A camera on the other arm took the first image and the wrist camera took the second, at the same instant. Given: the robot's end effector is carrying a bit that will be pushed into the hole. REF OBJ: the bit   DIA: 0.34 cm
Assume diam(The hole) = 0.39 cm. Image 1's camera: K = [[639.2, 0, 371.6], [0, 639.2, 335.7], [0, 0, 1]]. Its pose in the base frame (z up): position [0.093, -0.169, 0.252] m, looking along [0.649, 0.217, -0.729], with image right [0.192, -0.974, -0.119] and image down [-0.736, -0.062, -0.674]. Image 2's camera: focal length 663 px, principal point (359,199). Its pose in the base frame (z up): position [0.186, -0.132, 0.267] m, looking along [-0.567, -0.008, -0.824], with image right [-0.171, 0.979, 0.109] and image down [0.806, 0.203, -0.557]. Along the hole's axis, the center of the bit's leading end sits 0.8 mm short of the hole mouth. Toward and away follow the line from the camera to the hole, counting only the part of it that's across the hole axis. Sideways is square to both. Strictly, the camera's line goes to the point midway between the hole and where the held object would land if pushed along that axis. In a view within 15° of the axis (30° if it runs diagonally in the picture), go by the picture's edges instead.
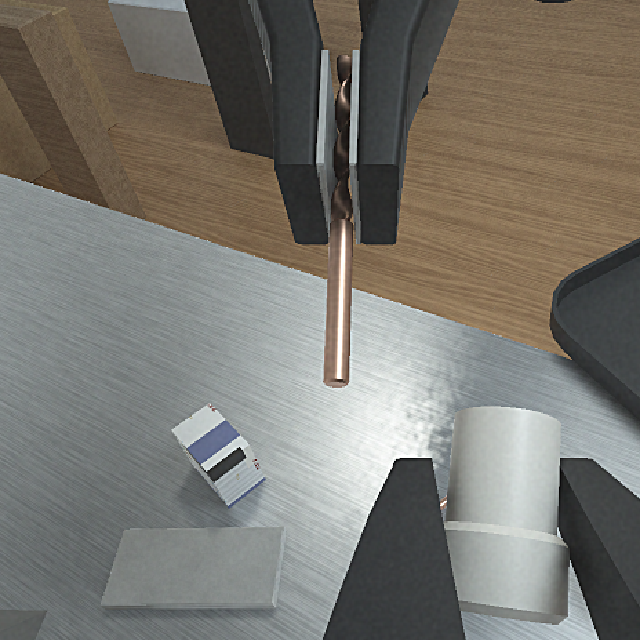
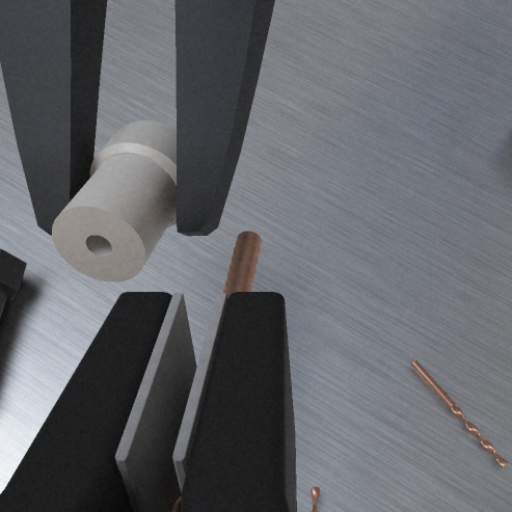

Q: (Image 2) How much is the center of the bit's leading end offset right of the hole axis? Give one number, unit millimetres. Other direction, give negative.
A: +17.6
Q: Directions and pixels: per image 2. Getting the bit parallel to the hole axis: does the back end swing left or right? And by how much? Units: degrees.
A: Left, 5 deg
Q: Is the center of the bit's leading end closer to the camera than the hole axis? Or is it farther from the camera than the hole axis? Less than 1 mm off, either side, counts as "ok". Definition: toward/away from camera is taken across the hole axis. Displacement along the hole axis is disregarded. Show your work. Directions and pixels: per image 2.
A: Image 2: leading end at (249,239), hole at (98,245)
Image 1: leading end at (336,384), hole at (506,421)
Let g be the gap along the axis, d the offset away from image 2's camera, and s the offset to the right in image 2
s ≈ 17.6 mm
In image 2 it looks -11.1 mm out along the axis: 0.73 g + 0.68 d - 0.08 s = -11.1
In image 1 it looks 2.7 mm out along the axis: 0.97 g - 0.23 d - 0.09 s = 2.7
Solving: g = 0.8 mm, d = -15.1 mm
Answer: Closer
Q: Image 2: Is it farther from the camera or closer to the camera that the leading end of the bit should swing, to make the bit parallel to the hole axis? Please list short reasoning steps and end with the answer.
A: If it were straight, the bit would be seen about 41° from end-on
It's seen about 37° from end-on
Its back end leans 41 - 37 = 4° closer to the camera, so its leading end points farther from the camera
Answer: Closer
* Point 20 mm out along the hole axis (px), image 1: (515,286)
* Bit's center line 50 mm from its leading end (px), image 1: (346,75)
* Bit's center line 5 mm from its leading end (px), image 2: (244,262)
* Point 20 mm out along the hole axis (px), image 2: (25,348)
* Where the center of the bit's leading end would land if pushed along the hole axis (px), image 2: (251,236)
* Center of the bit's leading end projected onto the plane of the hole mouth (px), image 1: (335,391)
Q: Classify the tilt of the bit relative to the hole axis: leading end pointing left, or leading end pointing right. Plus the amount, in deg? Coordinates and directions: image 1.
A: Right, 7 deg
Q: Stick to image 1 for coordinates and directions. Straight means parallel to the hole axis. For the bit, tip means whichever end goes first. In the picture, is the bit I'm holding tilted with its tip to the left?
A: No
